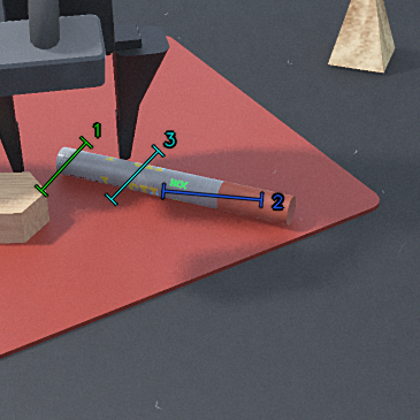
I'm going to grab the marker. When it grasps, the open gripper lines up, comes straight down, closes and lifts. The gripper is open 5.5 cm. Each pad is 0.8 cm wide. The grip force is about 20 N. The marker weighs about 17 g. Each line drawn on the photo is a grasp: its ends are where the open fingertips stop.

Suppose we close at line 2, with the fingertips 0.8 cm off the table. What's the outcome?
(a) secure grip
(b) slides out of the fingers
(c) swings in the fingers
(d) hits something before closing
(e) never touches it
d
